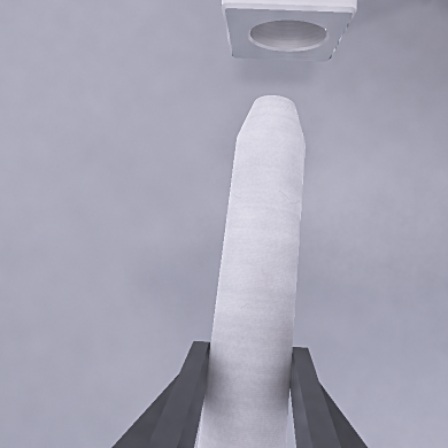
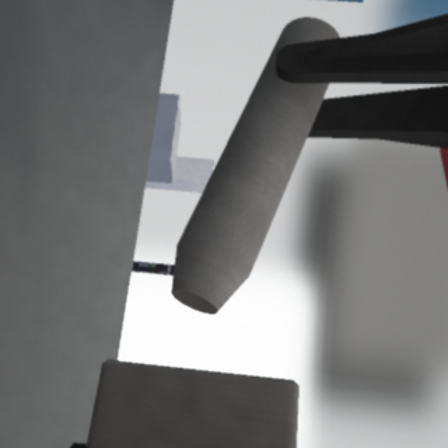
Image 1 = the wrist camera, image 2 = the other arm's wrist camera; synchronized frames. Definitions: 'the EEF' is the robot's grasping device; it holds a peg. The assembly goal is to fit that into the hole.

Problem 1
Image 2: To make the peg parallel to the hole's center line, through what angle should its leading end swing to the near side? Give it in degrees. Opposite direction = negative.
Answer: -1
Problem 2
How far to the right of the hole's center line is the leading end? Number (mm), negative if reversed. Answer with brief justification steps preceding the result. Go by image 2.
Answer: Leading end at [194, 302], hole at [209, 381]
Gap along the axis ≈ 23.8 mm
Pushed straight in, it lands at [184, 380]
Its miss has a component of 25.7 px left
Scale that way ≈ 3.5 px/mm
Offset = 25.7 / 3.5 = 7.3 mm
So: -7.3
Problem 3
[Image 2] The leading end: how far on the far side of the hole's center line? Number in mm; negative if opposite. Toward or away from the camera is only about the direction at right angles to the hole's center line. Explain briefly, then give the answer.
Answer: Image 2: leading end at [194, 302], hole at [209, 381]
Image 1: leading end at [274, 105], hole at [287, 37]
Let g be the gap along the axis, d the offset away from image 2's camera, and s the offset to the right in image 2
s ≈ -7.3 mm
In image 2 it looks 23.0 mm out along the axis: 0.99 g - 0.15 d = 23.0
In image 1 it looks -4.0 mm across the axis (right is positive): -1.0 d - 0.05 s = -4.0
Solving: g = 23.9 mm, d = 4.4 mm
So: +4.4
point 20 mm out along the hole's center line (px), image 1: [285, 91]
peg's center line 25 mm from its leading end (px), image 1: [268, 167]
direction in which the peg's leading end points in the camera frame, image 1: [0.11, -0.94, 0.33]
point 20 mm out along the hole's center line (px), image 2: [217, 313]
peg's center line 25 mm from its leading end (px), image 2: [224, 235]
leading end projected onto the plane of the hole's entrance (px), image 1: [277, 44]
